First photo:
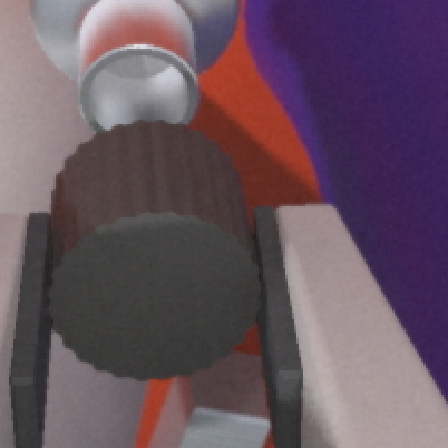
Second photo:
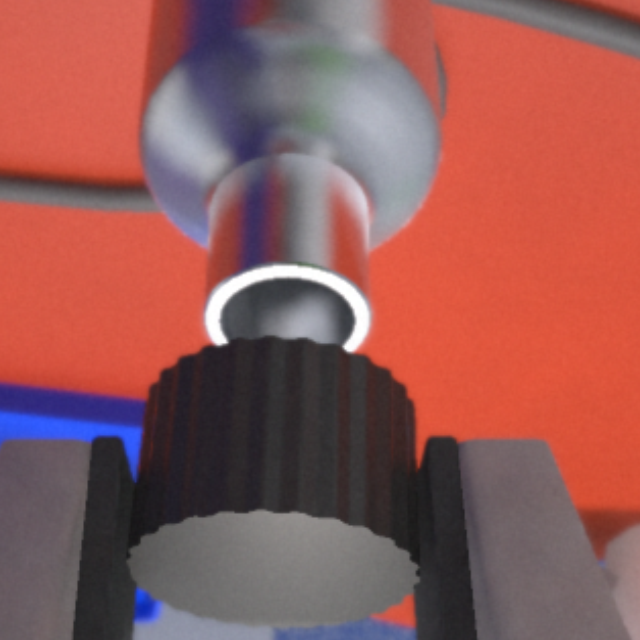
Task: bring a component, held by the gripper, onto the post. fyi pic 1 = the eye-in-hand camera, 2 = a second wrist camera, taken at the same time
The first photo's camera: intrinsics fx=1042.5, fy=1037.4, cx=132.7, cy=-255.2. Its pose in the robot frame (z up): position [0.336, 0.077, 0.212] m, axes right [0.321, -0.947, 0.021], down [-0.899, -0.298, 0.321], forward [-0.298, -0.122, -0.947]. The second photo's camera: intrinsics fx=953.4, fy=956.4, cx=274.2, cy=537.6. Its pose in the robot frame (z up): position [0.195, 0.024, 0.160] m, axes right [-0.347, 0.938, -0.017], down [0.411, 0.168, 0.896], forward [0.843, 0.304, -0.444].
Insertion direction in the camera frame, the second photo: [0.02, -0.90, 0.44]
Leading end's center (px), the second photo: (280, 419)

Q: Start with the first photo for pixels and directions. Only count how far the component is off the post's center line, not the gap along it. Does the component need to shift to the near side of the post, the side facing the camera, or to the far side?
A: near

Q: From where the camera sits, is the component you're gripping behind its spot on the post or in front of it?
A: Behind
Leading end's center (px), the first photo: (147, 200)

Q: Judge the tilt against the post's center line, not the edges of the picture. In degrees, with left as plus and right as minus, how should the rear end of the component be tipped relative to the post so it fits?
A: +2°

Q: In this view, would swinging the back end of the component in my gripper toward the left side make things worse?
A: No
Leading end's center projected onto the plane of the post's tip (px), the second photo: (282, 293)
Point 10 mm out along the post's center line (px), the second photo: (286, 417)
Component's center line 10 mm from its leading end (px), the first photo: (153, 270)
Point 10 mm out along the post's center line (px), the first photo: (141, 154)
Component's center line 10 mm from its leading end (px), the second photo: (274, 532)
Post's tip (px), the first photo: (138, 98)
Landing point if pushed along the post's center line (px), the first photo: (143, 124)

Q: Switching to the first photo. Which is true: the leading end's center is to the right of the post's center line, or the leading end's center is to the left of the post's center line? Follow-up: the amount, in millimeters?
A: Right, 0.5 mm
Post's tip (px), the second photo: (287, 323)
